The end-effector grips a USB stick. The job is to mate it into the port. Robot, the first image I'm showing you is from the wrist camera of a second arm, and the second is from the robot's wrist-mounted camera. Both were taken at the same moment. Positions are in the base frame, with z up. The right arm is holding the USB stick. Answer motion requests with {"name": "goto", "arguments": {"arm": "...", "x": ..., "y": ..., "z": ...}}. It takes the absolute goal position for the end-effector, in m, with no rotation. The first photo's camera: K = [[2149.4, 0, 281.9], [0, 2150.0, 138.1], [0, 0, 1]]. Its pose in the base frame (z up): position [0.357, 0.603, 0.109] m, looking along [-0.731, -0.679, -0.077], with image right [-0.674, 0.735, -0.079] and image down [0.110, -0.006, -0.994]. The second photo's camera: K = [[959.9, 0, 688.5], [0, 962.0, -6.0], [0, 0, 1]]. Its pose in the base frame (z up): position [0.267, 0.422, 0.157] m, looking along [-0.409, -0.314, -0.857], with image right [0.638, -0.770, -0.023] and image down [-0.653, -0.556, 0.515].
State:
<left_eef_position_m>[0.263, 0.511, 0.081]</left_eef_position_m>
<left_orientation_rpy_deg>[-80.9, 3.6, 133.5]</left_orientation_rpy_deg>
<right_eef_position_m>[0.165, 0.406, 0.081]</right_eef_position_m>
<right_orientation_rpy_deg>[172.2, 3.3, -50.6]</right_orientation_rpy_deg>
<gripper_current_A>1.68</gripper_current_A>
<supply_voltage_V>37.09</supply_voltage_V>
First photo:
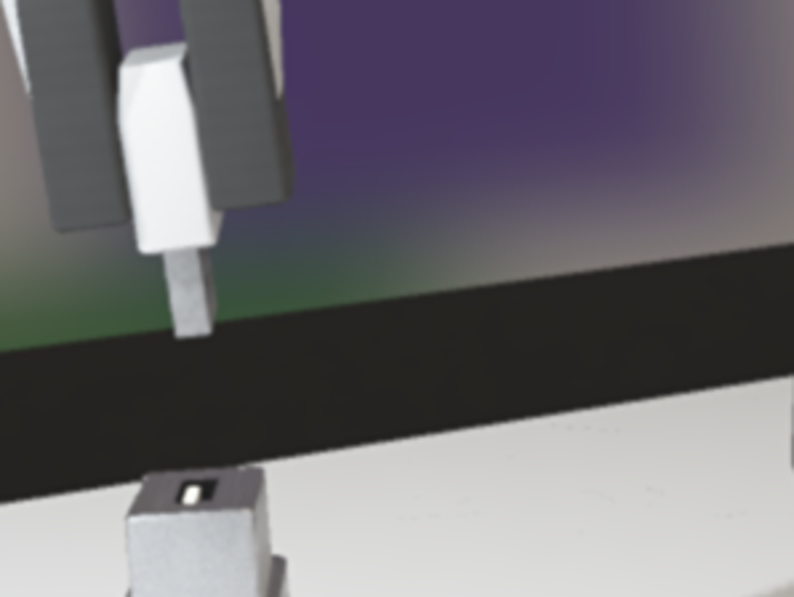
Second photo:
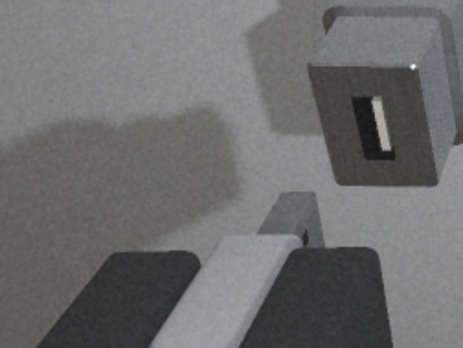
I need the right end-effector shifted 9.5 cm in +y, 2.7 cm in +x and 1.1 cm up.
{"name": "goto", "arguments": {"arm": "right", "x": 0.192, "y": 0.501, "z": 0.092}}
